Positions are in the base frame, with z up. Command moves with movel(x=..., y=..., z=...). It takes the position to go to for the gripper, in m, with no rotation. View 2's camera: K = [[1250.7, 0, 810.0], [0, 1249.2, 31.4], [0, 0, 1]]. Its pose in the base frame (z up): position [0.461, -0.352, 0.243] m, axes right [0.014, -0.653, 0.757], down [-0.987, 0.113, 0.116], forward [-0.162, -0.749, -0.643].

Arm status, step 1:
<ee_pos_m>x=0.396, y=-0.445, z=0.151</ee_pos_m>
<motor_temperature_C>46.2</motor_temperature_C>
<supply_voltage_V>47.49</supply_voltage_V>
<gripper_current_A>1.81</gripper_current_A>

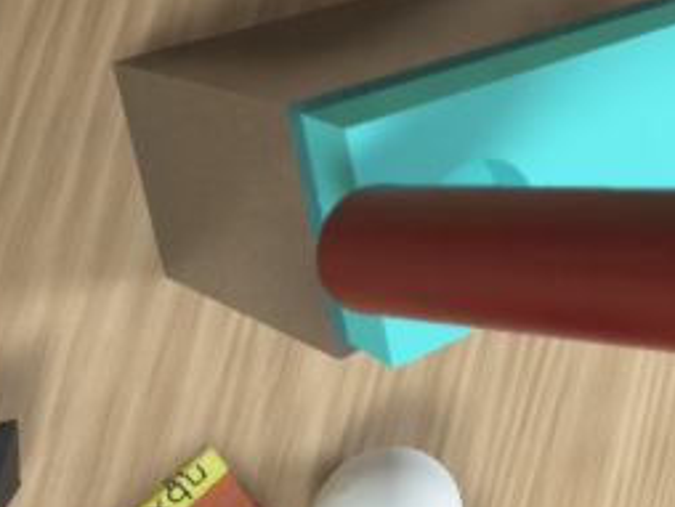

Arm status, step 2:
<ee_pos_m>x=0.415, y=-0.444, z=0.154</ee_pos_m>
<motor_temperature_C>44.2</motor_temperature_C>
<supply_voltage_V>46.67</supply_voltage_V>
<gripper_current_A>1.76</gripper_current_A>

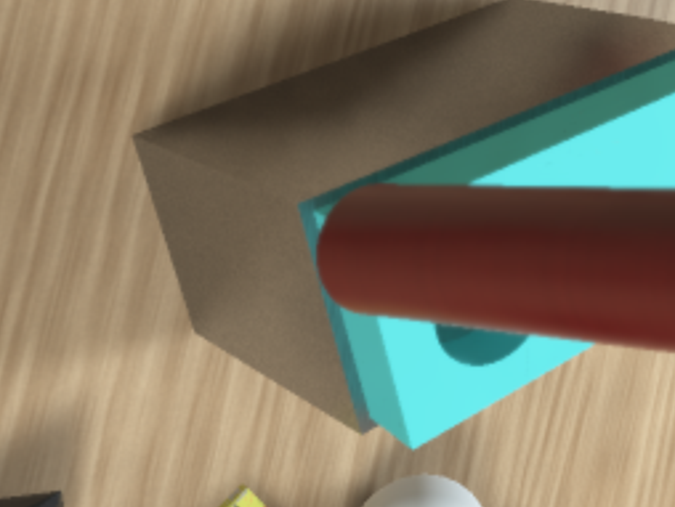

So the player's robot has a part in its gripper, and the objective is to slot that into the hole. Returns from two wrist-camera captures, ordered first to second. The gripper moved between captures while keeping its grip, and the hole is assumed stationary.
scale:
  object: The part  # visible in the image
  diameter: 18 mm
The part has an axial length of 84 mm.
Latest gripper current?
1.76 A
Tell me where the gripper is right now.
x=0.415, y=-0.444, z=0.154
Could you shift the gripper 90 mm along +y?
movel(x=0.415, y=-0.354, z=0.154)
